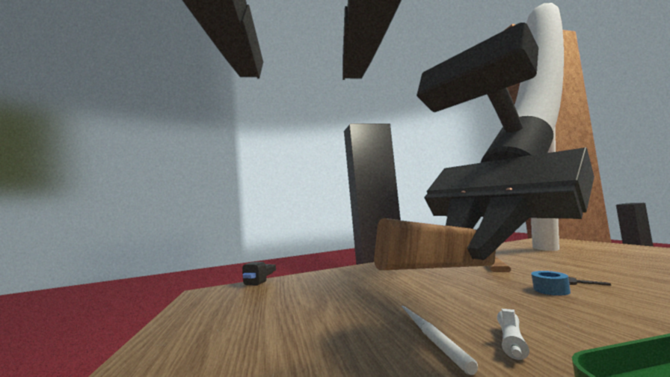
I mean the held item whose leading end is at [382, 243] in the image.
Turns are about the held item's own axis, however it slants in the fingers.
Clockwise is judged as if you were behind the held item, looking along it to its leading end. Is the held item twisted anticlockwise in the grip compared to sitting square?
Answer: yes
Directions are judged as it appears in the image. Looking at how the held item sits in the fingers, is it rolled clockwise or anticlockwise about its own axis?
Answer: clockwise
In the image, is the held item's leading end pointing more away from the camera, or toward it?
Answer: toward
